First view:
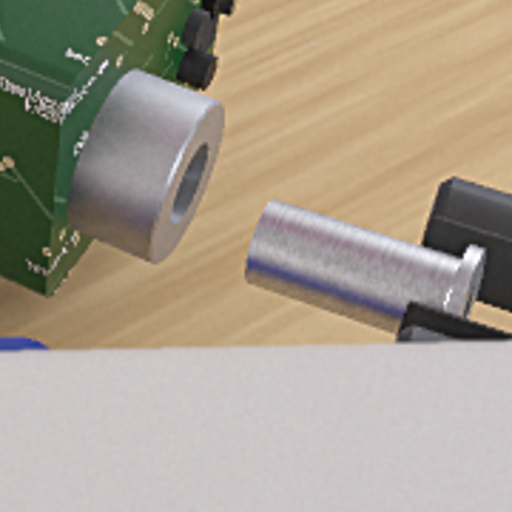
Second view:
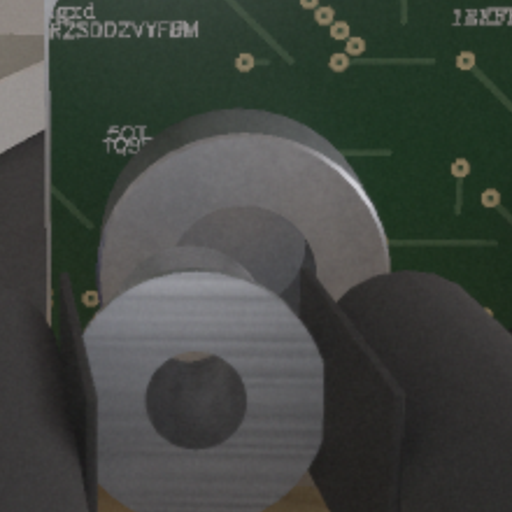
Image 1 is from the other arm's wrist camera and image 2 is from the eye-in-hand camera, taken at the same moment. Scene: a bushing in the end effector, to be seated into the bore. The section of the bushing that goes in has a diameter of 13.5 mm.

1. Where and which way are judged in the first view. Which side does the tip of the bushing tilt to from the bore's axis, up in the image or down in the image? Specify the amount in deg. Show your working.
Tip at (261, 241)
30 mm back along its center line: (457, 306)
If it were straight, that would be at (453, 320)
The difference has a component of 14.9 px up in the image
At about 6.92 px/mm, that's 14.9 / 6.92 = 2.2 mm
Its back end leans asin(2.2 / 30) = 4° that way, so its tip points down in the image
So: down, 4°
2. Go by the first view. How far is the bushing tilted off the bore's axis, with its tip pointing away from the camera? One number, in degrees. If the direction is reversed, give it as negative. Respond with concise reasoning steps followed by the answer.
If it were straight, the bushing would be seen about 82° from end-on
It's seen about 77° from end-on
Its back end leans 82 - 77 = 5° toward the camera, so its tip points away from the camera
So: 5
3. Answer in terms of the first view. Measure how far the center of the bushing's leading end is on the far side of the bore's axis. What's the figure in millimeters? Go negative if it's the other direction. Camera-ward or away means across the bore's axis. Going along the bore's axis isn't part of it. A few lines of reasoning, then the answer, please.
The first view: tip at (261, 241), bore at (189, 184)
The second view: tip at (189, 322), bore at (242, 277)
Let g be the gap along the axis, d the offset away from the first view's camera, and s the offset downward in the first view
s ≈ 4.0 mm
In the first view it looks 13.3 mm out along the axis: 0.98 g + 0.21 d = 13.3
In the second view it looks 3.0 mm out along the axis: 0.26 g + 0.81 d + 0.52 s = 3.0
Solving: g = 14.3 mm, d = -3.5 mm
So: -3.5
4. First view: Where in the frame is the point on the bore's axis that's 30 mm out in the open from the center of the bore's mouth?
(371, 258)
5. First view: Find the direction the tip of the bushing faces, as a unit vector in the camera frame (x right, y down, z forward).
[-0.88, -0.27, 0.38]
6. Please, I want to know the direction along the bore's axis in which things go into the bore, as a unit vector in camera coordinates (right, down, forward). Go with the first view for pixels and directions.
[-0.88, -0.35, 0.31]
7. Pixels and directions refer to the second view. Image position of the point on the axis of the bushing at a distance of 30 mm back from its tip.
(195, 396)
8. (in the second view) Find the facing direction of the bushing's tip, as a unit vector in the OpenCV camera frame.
[0.11, -0.15, 0.98]
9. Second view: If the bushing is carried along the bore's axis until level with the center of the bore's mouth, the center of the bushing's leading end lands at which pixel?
(186, 280)
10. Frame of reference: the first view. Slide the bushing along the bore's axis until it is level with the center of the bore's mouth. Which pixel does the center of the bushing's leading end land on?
(176, 205)
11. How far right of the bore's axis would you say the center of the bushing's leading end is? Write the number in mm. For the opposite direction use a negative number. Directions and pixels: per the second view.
-5.2
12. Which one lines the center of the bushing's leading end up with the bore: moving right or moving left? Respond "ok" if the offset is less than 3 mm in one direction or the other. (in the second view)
right
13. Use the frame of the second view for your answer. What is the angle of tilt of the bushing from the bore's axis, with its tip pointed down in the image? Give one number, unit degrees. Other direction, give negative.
6
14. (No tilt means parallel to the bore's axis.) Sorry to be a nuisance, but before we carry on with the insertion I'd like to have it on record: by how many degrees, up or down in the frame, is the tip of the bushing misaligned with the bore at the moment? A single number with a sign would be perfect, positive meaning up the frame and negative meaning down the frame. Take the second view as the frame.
-6°
